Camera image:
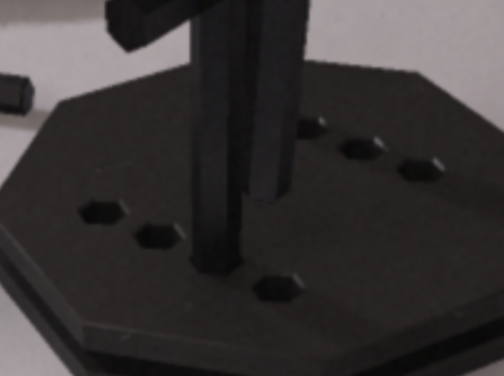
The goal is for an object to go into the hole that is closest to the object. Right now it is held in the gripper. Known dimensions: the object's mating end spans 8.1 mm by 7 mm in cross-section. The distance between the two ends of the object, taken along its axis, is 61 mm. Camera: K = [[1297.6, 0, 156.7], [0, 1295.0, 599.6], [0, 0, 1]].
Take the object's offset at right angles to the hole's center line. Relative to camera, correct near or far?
Near
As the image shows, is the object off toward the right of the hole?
No
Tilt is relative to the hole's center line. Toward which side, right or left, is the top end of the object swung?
right
